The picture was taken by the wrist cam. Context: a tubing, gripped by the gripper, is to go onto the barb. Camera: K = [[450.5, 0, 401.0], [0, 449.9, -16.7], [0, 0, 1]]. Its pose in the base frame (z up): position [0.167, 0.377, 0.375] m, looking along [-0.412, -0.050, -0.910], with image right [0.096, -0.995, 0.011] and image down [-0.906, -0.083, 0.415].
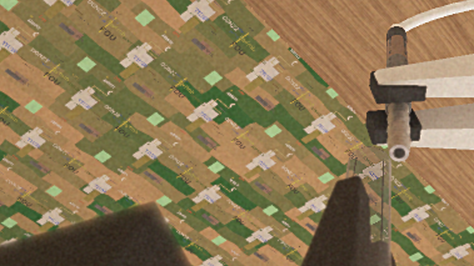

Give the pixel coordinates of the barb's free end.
(399, 153)
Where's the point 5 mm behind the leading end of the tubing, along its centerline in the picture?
(368, 178)
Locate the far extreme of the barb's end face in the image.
(398, 161)
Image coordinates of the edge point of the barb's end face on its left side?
(389, 153)
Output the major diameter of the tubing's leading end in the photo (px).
44
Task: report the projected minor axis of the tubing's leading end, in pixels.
37
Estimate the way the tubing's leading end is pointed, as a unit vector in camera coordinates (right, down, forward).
[-0.02, -0.28, 0.96]
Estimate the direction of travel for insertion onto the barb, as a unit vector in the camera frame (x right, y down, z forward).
[-0.02, -0.28, 0.96]
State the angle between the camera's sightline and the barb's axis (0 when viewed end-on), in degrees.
37
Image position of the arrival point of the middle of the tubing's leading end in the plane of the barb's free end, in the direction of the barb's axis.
(371, 138)
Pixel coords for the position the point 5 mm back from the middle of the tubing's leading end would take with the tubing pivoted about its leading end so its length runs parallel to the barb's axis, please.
(368, 178)
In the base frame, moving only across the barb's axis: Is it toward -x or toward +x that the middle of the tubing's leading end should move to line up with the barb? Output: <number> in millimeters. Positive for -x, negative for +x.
3.9
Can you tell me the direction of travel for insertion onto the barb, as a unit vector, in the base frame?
[-0.14, -0.01, -0.99]
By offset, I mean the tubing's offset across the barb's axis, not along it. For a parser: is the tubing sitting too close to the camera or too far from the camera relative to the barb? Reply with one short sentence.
It is too close to the camera.
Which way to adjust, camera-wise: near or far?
Far.
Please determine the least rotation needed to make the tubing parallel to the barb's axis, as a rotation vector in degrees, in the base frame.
[0, 0, 0]
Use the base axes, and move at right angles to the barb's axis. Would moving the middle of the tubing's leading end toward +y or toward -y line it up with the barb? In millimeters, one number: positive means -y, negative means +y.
7.6
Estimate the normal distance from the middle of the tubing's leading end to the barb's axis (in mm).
8.5
